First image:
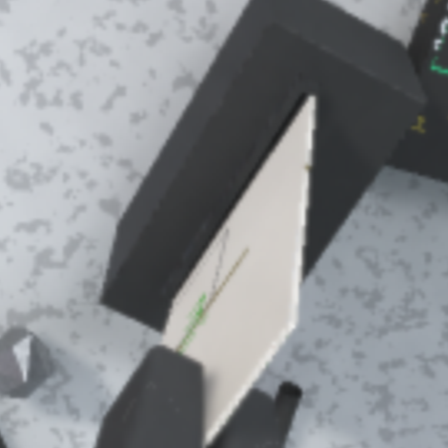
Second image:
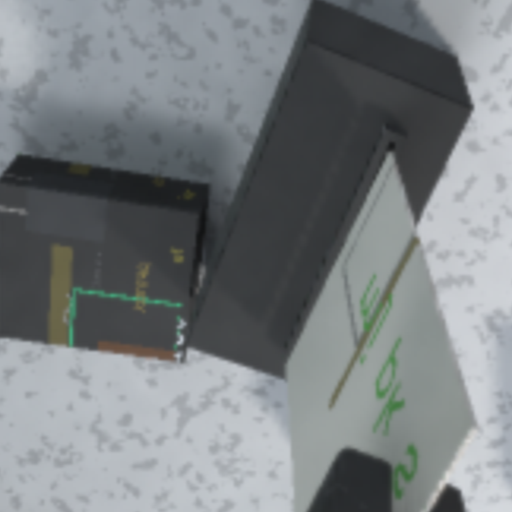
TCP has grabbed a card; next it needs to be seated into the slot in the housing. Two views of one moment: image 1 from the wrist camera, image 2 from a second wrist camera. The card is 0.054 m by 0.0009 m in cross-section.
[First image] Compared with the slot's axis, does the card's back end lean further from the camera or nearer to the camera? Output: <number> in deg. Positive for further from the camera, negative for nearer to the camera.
-3
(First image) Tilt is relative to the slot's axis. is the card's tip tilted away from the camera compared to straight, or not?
yes
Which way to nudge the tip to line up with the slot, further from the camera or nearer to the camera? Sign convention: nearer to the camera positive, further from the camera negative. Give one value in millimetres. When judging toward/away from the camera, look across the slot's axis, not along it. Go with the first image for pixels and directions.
-0.9
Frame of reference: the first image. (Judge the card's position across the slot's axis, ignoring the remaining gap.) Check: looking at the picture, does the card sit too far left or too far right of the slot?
Too far right
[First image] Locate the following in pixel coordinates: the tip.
(241, 203)
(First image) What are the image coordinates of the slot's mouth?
(236, 201)
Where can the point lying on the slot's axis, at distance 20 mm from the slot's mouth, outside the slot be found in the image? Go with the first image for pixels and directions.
(234, 250)
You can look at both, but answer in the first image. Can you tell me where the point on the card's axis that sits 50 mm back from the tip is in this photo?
(212, 331)
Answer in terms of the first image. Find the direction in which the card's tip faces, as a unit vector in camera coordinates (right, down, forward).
[0.12, -0.36, 0.92]
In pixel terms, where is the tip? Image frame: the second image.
(336, 264)
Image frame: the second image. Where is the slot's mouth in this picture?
(341, 255)
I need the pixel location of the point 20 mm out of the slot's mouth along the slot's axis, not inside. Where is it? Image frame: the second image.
(340, 302)
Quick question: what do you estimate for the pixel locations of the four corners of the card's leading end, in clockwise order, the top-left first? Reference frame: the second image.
(385, 158), (389, 159), (292, 361), (288, 360)
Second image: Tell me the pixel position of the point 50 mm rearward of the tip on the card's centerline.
(359, 413)
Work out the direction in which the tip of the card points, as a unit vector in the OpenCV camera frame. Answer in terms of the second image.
[-0.13, -0.49, 0.86]
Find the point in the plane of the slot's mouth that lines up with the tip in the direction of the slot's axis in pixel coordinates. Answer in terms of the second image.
(336, 259)
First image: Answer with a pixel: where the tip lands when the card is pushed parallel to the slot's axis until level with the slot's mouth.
(241, 198)
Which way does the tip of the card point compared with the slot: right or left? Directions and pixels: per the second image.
Left
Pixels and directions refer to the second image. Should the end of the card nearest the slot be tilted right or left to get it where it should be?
right
